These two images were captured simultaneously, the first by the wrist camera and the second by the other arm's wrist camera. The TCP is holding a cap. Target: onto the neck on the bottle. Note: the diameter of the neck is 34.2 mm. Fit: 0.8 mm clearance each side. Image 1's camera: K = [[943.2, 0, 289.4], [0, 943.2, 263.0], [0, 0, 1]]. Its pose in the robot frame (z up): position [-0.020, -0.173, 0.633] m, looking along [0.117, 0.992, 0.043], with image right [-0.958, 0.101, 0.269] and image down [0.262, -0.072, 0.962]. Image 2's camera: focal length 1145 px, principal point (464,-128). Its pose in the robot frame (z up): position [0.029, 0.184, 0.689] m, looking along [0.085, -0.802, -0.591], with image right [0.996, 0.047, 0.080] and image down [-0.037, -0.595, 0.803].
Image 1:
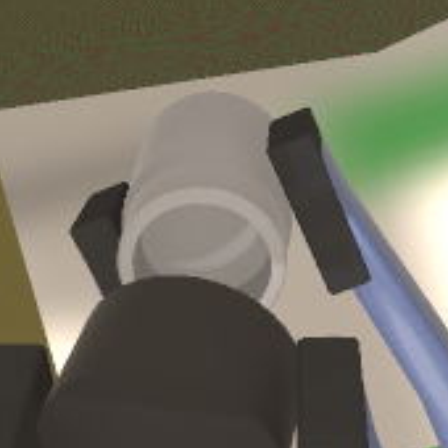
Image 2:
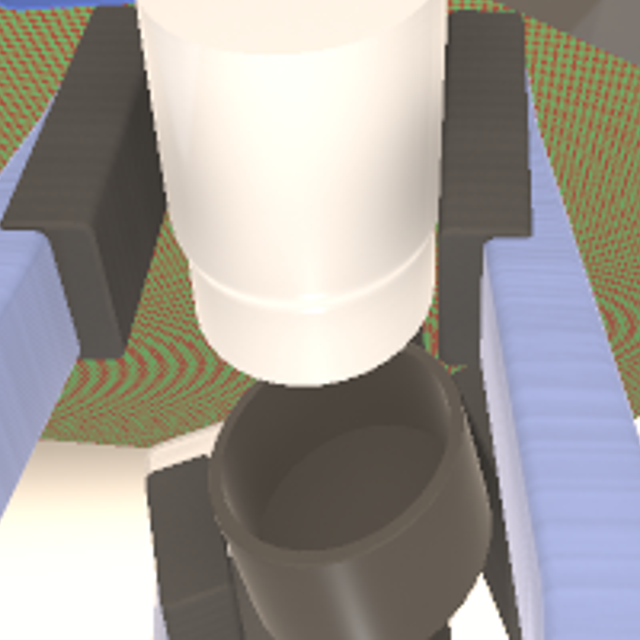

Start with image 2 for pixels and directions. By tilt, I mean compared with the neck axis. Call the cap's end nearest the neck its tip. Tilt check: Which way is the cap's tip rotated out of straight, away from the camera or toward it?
The tip is rotated 5° away from the camera.

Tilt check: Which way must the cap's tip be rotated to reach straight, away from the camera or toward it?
The tip must be rotated 5° toward the camera.

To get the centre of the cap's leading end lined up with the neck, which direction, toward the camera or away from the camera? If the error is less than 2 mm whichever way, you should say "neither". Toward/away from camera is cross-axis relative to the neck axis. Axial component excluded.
away

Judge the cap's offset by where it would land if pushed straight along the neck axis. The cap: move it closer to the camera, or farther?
Farther

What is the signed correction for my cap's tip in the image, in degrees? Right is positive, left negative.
11°

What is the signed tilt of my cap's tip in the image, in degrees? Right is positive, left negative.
-11°
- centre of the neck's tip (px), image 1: (202,266)
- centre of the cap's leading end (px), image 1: (192,365)
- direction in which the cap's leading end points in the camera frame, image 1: [0.14, -0.57, 0.81]
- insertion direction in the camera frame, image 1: [-0.02, -0.47, 0.88]
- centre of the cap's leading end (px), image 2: (335,438)
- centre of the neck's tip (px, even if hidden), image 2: (316,285)
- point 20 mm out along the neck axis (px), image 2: (323,377)
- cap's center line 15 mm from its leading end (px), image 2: (358,502)
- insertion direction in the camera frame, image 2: [0.01, -0.88, -0.48]
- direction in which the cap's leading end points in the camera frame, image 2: [-0.19, -0.89, -0.42]
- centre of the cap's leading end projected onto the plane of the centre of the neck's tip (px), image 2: (326,309)
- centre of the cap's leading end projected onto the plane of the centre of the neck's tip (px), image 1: (202,286)

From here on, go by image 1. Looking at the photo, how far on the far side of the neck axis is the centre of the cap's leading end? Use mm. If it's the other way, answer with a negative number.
4.6

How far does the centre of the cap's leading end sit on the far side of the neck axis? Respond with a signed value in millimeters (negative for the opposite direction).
4.6
